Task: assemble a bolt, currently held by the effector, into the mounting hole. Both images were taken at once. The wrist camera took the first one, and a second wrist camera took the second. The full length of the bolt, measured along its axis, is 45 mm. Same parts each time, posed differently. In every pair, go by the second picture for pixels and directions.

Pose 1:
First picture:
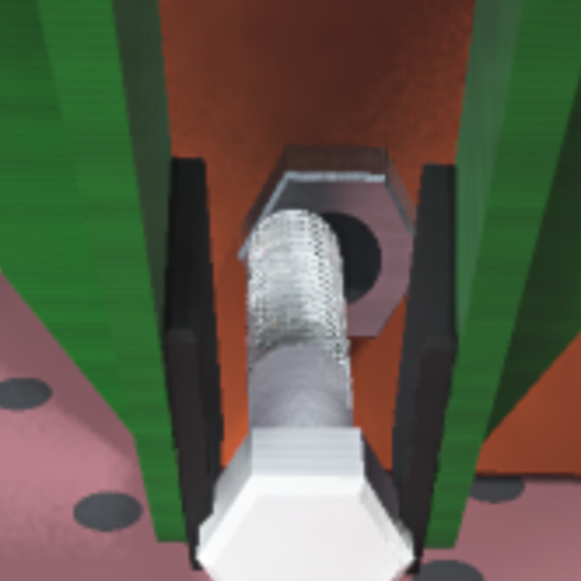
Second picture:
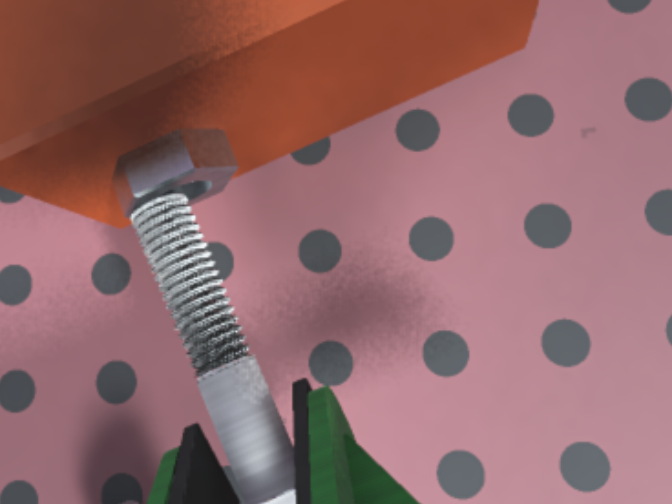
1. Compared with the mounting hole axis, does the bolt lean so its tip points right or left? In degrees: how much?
2° left

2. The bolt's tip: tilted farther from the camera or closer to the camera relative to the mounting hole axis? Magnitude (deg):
1° farther
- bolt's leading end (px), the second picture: (157, 206)
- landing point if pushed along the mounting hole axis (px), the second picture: (157, 204)

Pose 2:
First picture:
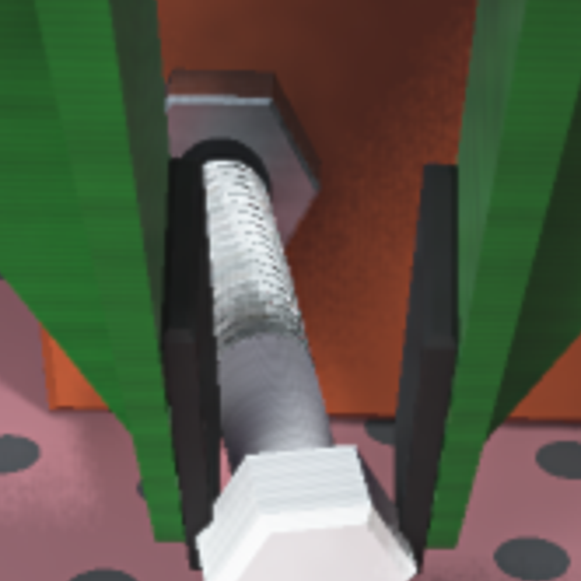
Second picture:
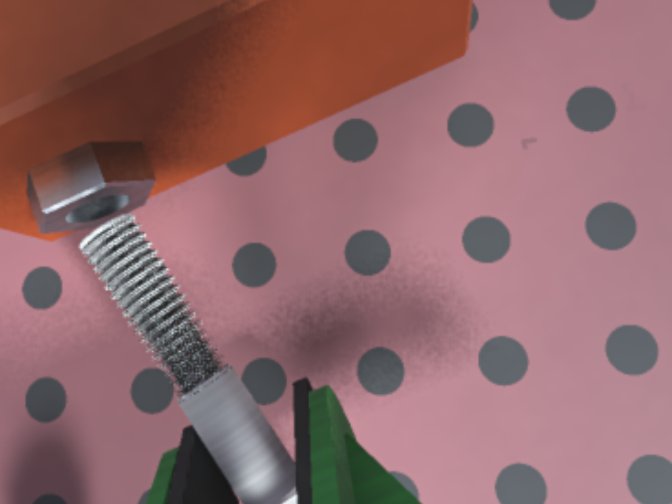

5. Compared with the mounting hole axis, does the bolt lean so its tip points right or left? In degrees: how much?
13° left

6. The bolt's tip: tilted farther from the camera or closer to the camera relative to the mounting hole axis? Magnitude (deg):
5° closer
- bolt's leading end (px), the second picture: (105, 229)
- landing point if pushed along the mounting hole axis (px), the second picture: (98, 209)

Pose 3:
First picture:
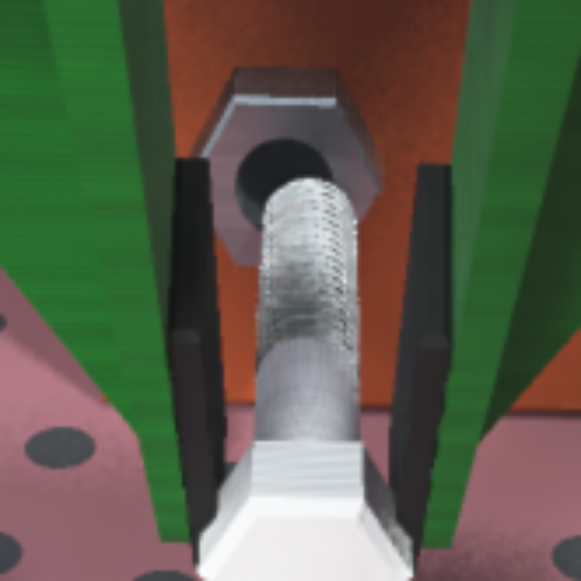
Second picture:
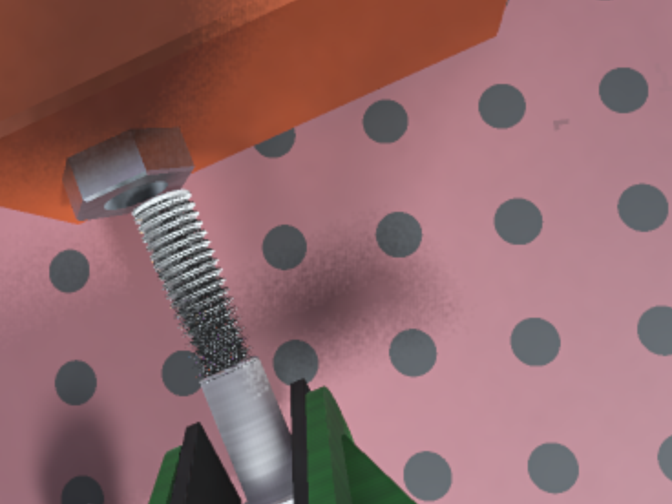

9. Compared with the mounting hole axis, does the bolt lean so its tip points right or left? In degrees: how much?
1° left

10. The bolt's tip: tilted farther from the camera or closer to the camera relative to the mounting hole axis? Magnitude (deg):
2° closer
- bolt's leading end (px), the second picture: (160, 201)
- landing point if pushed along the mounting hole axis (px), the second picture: (156, 191)

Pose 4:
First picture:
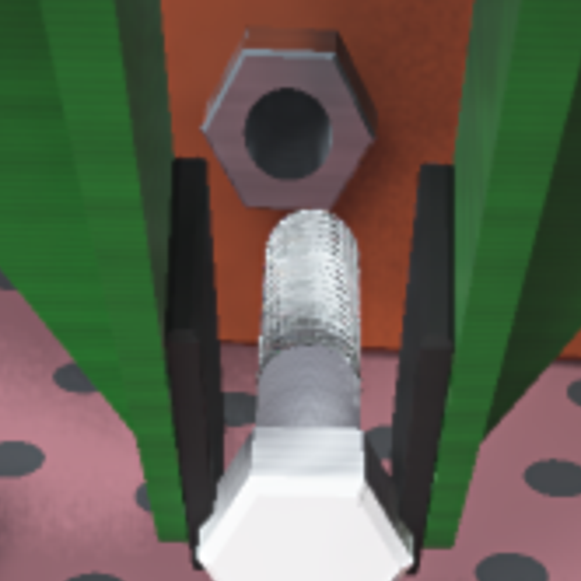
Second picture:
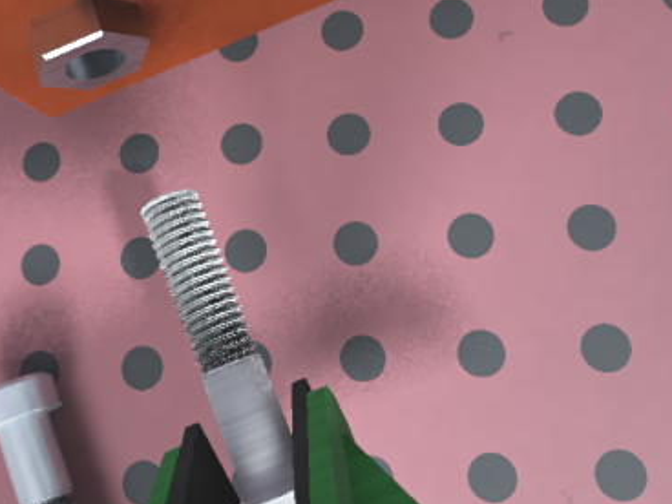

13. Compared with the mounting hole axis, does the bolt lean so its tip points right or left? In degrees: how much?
2° left

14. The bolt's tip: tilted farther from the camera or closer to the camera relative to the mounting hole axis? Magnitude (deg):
1° farther
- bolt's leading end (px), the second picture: (168, 201)
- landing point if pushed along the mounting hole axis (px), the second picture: (121, 58)

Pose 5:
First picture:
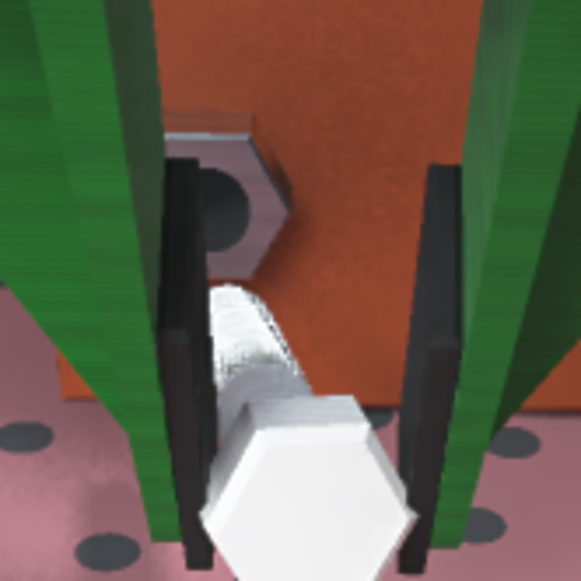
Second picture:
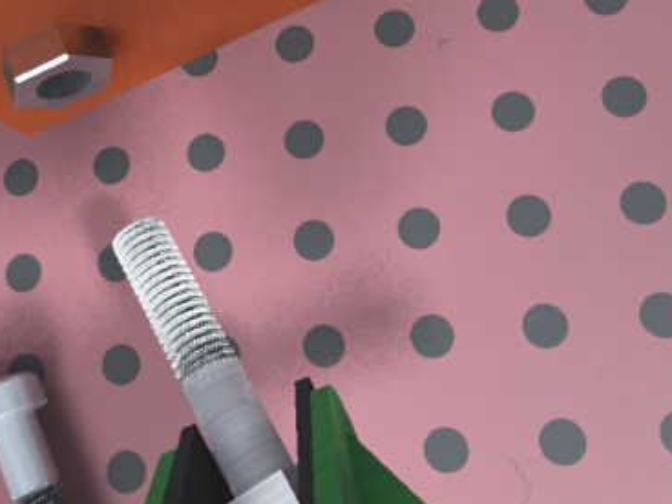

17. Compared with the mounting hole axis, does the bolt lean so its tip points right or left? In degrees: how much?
6° left

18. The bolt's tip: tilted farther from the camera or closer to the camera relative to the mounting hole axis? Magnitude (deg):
14° farther
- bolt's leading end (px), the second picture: (138, 234)
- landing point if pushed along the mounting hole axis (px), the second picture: (80, 74)
